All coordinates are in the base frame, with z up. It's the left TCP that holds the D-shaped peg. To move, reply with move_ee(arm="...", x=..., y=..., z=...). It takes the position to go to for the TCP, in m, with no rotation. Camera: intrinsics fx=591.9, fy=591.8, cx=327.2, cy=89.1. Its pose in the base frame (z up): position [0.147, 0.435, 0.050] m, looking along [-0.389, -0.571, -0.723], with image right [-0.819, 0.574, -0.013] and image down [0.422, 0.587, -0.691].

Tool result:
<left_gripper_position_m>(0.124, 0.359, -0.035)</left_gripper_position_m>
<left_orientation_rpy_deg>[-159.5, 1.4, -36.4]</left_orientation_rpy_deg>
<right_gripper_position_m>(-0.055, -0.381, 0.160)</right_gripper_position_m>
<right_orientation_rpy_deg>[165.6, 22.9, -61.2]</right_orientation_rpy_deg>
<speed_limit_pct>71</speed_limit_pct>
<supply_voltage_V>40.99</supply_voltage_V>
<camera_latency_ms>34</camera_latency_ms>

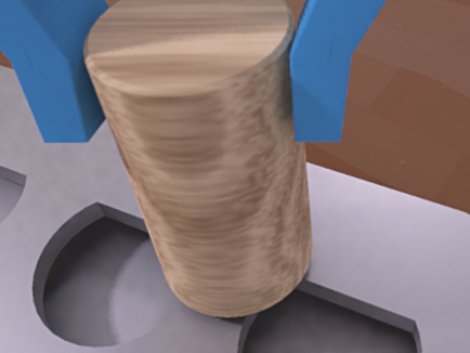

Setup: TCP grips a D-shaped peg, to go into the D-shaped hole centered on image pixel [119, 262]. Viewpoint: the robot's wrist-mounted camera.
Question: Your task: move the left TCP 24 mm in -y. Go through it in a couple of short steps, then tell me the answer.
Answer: Now at (0.124, 0.359, -0.035)
Move by (0.000, -0.024, 0.000)
x: 0.124 + 0.000 = 0.124
y: 0.359 - 0.024 = 0.335
z: -0.035 + 0.000 = -0.035
Final answer: move_ee(arm="left", x=0.124, y=0.335, z=-0.035)
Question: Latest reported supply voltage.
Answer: 40.99 V
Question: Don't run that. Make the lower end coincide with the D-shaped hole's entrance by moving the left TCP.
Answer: move_ee(arm="left", x=0.150, y=0.344, z=-0.037)
